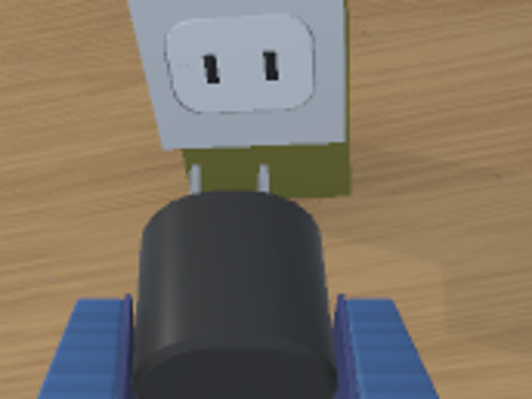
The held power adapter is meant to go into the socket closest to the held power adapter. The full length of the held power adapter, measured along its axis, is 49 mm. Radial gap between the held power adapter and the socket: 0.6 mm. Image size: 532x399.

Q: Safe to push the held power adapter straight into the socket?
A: No. Swing the held power adapter's tail end 5° to the left and 3° away from the viewer, pivoting on its tip. Turn it 8° anticlockwise, as seen from its tail end. Move the held power adapter 0.7 mm away from the viewer. Then slide it straight in.
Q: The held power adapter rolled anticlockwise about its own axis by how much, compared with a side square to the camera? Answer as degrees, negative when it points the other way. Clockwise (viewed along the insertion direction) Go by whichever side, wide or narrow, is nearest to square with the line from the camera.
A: -2
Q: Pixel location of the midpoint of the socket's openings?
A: (240, 67)
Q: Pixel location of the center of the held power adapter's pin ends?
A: (228, 176)
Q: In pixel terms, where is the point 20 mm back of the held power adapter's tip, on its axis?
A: (231, 255)
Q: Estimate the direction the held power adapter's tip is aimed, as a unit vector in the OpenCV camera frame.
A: [0.00, -0.78, 0.63]
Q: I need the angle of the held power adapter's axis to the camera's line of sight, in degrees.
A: 43
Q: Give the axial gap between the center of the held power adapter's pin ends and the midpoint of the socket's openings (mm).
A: 33.0
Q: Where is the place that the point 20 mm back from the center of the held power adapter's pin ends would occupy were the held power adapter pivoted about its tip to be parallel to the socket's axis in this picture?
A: (220, 258)
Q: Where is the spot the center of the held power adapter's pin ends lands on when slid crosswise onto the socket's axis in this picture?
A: (229, 179)
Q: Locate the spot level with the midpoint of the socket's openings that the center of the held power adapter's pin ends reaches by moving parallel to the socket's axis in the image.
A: (240, 64)
